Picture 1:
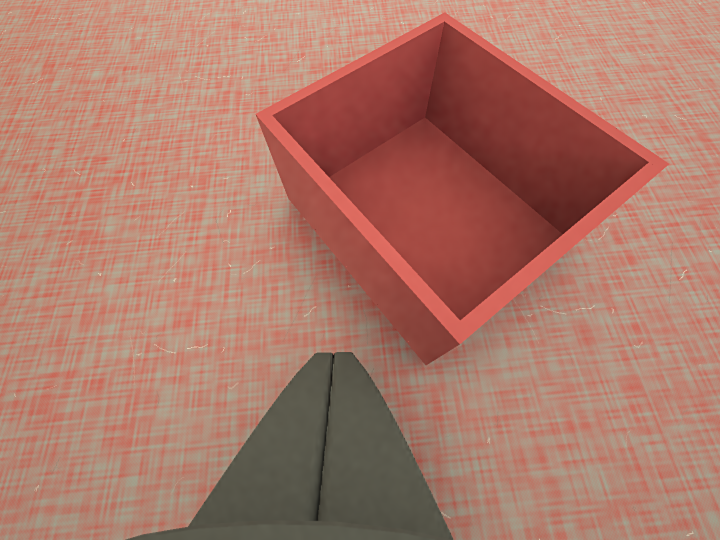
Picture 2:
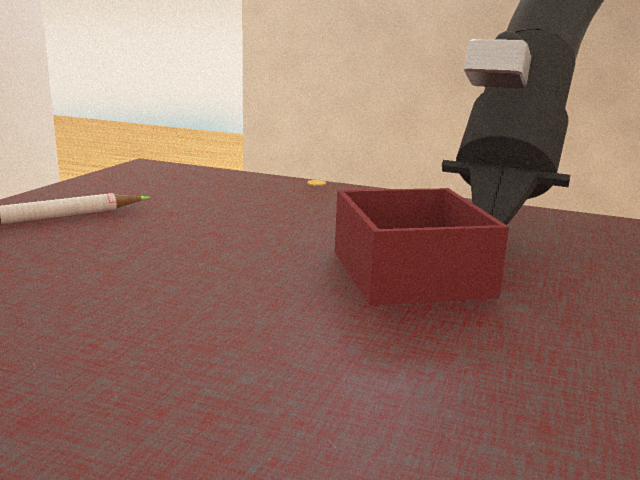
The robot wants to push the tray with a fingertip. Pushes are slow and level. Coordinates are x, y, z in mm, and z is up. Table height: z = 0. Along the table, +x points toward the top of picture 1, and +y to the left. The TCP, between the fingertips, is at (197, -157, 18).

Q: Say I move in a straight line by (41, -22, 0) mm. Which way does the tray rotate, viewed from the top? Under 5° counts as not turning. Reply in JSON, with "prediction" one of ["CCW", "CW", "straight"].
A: {"prediction": "straight"}

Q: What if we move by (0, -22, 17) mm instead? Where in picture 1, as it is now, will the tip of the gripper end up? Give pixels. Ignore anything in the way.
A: (411, 354)

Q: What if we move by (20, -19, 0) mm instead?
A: (393, 300)
